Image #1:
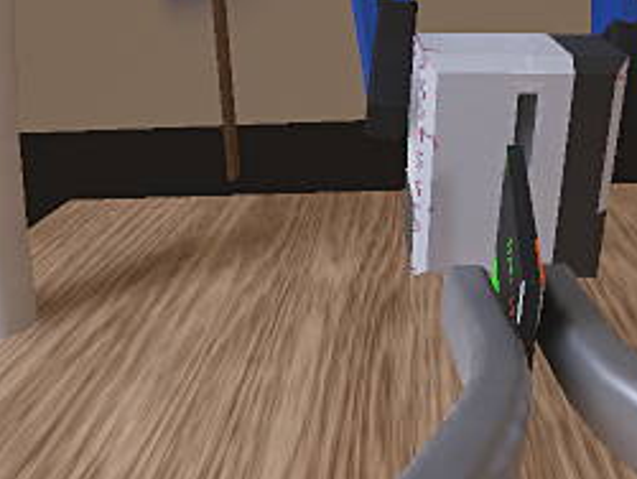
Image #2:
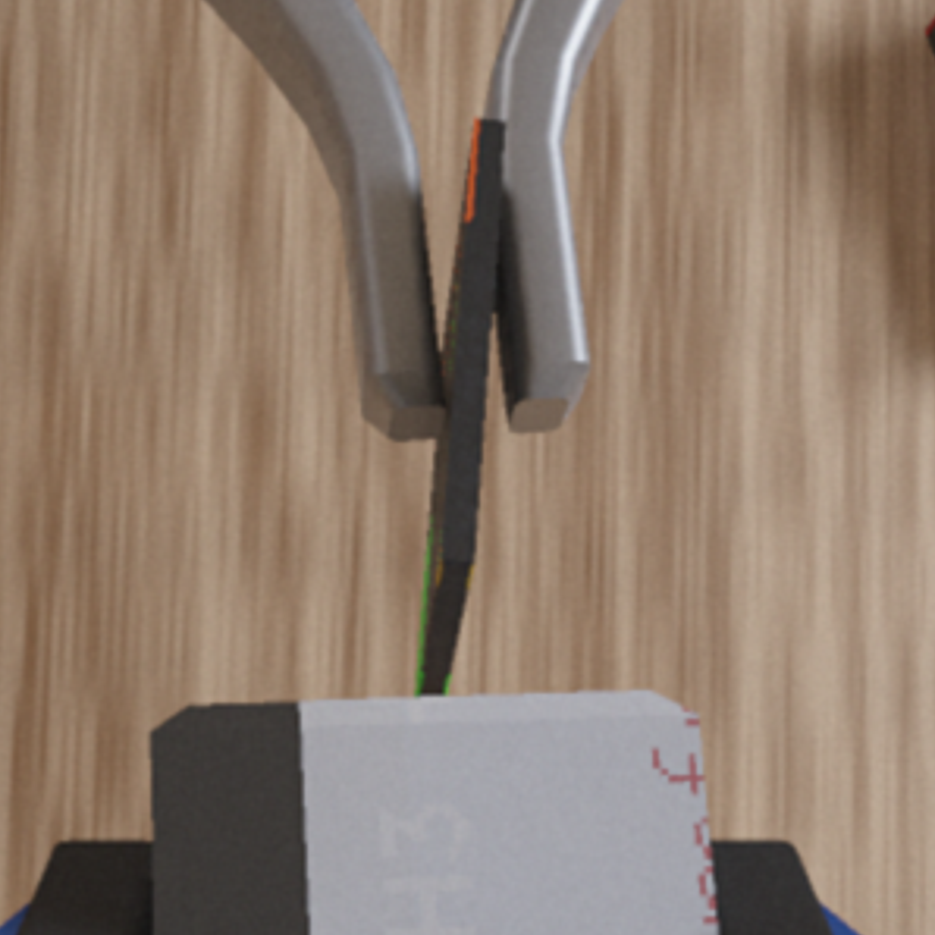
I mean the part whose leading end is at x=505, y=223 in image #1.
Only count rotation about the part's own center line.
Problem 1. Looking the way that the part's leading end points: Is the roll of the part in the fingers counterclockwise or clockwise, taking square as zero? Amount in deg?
1° counterclockwise
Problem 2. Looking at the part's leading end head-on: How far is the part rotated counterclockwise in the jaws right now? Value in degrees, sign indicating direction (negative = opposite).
-1
